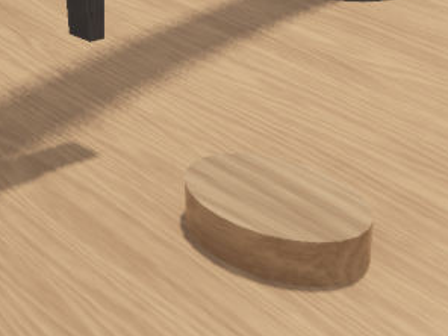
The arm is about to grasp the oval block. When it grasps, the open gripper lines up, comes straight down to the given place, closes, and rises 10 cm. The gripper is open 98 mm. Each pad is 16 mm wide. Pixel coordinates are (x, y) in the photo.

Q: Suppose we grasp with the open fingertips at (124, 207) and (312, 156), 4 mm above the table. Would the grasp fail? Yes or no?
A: Yes
